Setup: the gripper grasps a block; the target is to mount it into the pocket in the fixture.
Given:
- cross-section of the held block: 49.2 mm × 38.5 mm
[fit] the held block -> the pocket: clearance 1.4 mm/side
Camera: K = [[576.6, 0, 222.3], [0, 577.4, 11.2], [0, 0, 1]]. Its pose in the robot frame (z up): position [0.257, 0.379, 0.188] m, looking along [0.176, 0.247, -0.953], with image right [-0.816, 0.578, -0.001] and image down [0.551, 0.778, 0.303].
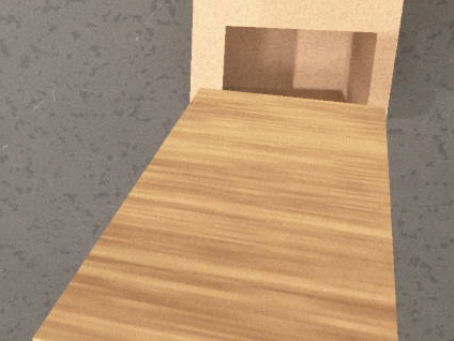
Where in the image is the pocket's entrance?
(296, 84)

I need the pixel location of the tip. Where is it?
(287, 160)

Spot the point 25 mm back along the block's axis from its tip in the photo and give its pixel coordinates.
(272, 215)

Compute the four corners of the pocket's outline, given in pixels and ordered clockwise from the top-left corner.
(225, 25), (377, 32), (363, 139), (219, 133)

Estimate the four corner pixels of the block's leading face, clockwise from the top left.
(200, 87), (385, 106), (373, 233), (201, 206)

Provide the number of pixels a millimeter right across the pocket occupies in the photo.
2.9

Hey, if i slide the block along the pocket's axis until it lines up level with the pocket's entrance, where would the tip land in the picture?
(273, 88)

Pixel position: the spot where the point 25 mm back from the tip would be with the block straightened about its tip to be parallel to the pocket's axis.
(298, 218)

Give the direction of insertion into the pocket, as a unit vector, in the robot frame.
[0.00, 0.00, -1.00]

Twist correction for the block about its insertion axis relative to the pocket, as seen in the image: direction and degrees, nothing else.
clockwise 3°

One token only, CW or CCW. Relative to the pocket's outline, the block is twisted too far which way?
CCW

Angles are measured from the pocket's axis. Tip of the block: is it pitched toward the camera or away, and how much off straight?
Away, 4°

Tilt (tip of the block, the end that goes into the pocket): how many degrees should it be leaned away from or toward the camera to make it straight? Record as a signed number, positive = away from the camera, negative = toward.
-4°

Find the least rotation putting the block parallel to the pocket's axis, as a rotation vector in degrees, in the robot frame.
[-8, -11, 0]

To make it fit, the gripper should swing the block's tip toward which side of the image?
Left

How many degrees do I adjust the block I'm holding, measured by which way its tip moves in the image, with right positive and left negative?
-13°

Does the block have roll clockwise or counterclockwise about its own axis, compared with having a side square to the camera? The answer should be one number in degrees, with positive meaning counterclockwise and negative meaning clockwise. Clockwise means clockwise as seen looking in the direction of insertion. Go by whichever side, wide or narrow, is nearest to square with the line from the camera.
10

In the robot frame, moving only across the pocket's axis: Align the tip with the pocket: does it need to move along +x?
no
